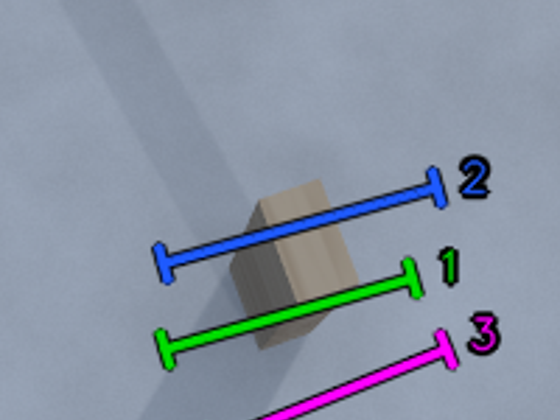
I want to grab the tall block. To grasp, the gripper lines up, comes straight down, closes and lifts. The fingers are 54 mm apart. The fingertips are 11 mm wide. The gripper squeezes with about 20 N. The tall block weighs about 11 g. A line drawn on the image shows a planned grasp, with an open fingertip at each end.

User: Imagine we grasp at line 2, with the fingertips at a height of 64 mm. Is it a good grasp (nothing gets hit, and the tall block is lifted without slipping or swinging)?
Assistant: Yes
